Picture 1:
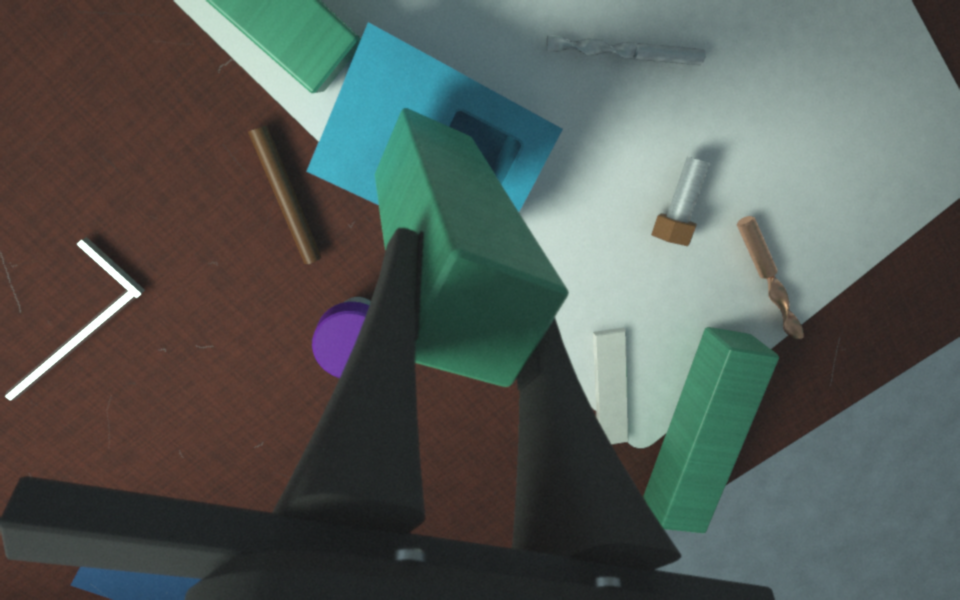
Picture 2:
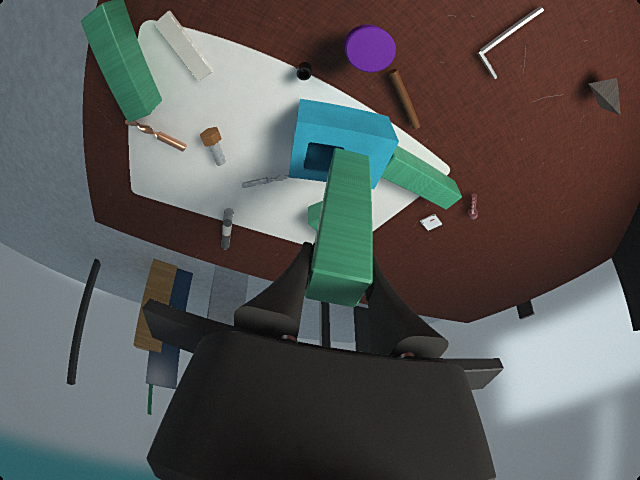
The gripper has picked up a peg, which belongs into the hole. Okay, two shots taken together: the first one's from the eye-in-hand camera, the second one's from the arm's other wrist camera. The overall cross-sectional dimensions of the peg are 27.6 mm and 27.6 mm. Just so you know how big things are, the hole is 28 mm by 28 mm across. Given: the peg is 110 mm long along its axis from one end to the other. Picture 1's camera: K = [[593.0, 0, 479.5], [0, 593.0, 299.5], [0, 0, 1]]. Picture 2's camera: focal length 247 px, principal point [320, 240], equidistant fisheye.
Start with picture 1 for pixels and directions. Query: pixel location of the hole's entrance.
[474, 160]
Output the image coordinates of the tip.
[423, 157]
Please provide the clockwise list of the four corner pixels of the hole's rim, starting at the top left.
[457, 108], [523, 143], [489, 209], [425, 177]
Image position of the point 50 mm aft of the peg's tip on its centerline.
[443, 212]
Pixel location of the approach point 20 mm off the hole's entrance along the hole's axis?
[479, 168]
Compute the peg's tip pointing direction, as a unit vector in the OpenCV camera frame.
[-0.20, -0.52, 0.83]
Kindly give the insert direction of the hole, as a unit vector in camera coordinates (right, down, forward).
[-0.10, -0.35, 0.93]
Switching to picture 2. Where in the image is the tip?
[348, 166]
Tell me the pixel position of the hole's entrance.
[322, 158]
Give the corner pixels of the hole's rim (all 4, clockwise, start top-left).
[308, 142], [343, 148], [335, 173], [303, 169]
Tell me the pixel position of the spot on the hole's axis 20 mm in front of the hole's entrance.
[323, 175]
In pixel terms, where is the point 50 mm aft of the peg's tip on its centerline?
[344, 207]
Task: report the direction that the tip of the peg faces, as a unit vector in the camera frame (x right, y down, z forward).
[0.13, -0.74, 0.65]
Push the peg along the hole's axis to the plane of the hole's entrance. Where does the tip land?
[346, 156]
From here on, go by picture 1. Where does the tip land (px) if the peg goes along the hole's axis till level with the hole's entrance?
[422, 153]
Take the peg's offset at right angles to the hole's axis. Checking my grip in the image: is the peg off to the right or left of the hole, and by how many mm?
Left, 19.5 mm
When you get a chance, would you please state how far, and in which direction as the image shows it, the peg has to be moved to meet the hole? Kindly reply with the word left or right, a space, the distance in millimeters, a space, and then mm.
right 19.5 mm
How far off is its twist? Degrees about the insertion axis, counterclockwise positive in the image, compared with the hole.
+2
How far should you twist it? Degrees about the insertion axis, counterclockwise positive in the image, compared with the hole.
-2
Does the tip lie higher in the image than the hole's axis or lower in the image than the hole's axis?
Higher
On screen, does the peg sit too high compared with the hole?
Yes
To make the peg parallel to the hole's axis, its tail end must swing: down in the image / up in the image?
Up
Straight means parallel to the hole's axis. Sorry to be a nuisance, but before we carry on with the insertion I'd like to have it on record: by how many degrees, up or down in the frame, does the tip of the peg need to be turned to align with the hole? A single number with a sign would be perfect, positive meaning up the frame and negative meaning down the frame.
-11°
